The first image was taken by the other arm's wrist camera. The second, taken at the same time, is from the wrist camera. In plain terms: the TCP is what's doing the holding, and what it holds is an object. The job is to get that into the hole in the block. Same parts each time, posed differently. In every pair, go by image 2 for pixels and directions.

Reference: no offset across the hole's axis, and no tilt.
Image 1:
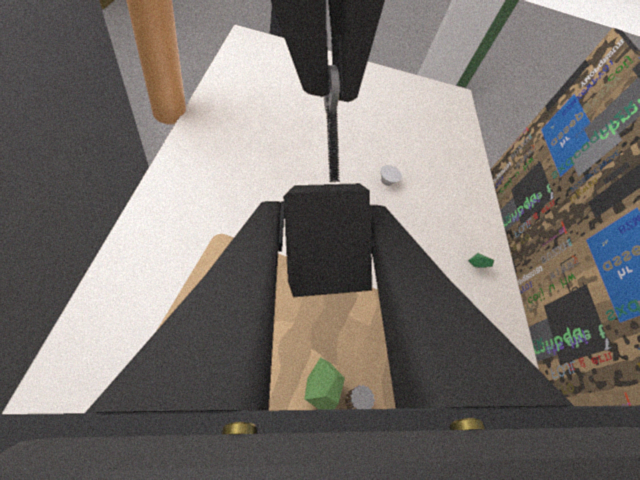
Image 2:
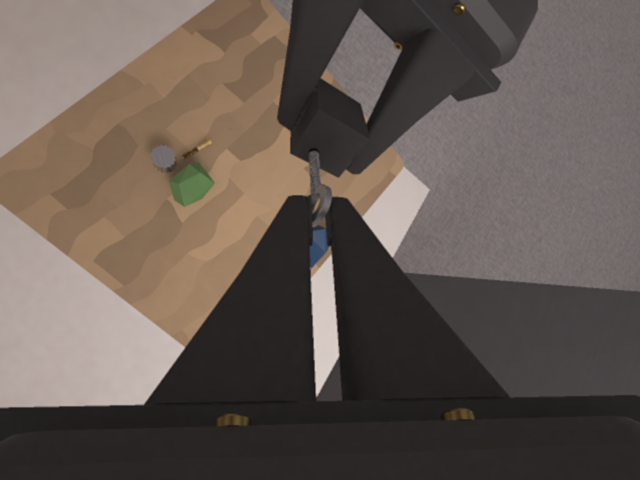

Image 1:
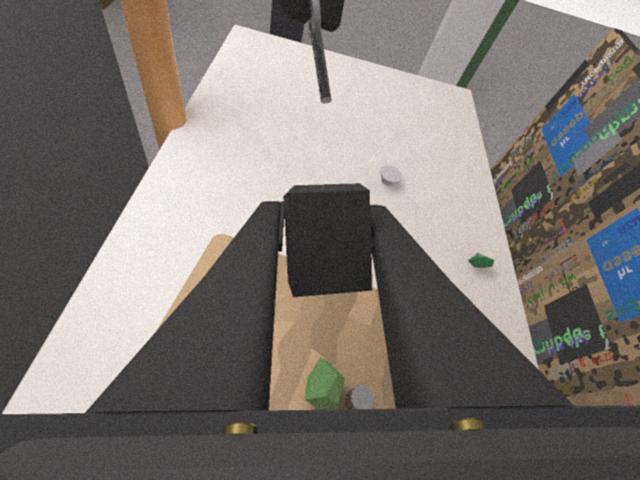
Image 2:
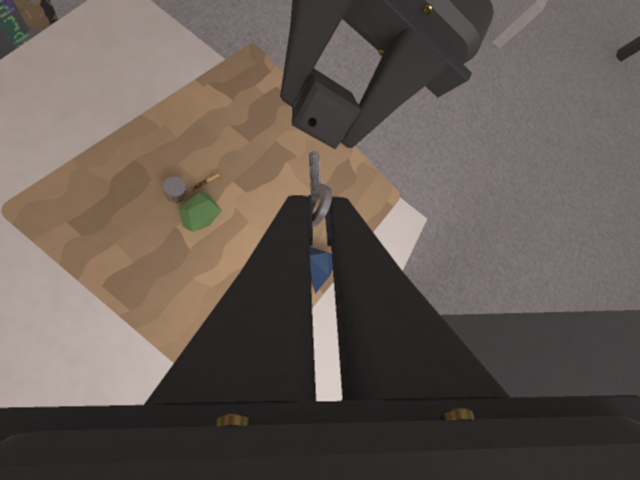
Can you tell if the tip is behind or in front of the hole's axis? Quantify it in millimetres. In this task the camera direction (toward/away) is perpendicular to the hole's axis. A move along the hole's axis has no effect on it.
3.2 mm behind
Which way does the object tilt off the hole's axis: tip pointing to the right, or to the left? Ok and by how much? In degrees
2 degrees right

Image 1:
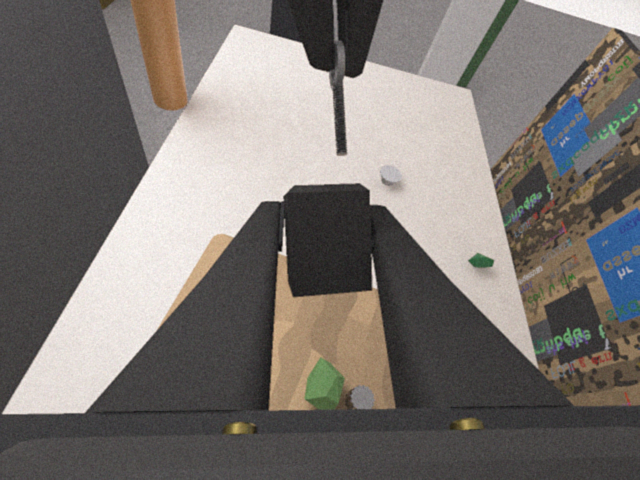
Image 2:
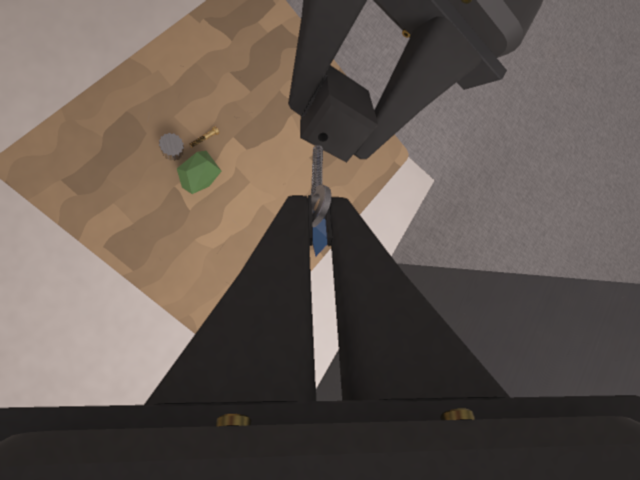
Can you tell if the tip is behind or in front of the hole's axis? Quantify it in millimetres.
1.7 mm in front
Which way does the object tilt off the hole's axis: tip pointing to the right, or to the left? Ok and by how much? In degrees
3 degrees right

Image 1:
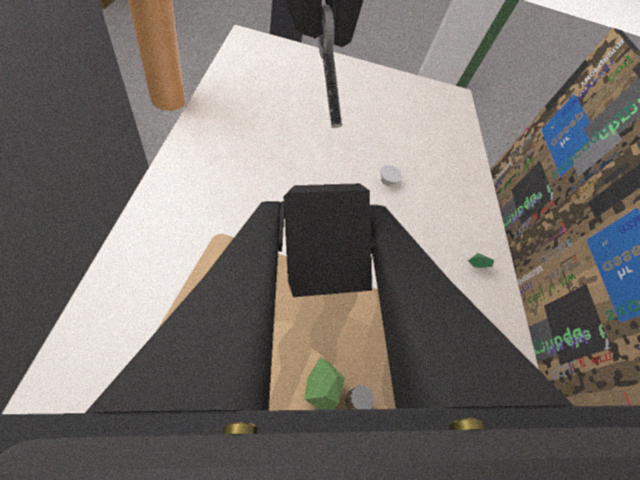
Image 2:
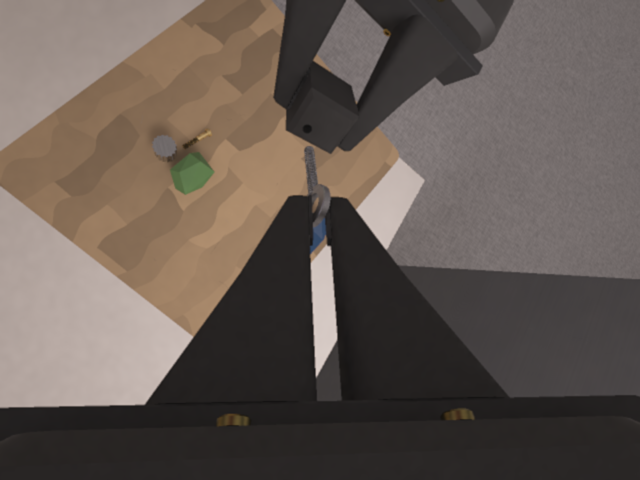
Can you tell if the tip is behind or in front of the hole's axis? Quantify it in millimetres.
2.3 mm in front
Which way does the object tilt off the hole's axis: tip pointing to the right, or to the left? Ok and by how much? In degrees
2 degrees left
